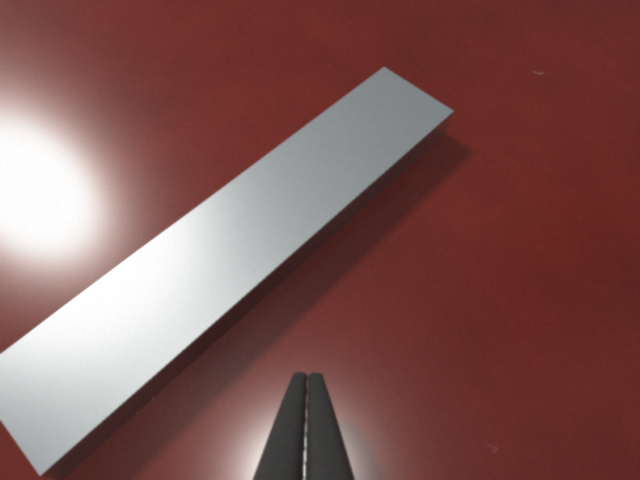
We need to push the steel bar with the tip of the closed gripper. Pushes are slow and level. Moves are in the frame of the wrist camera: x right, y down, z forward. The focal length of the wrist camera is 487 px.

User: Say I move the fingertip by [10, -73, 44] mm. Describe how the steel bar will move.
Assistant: It slides, and turns counterclockwise by about 15° (seen from above).

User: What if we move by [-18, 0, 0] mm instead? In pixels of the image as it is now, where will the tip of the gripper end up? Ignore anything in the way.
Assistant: [236, 394]

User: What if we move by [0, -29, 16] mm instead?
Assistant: [308, 277]

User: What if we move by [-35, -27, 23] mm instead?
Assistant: [194, 284]

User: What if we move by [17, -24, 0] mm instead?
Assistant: [373, 304]

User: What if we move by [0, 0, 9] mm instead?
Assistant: [307, 385]
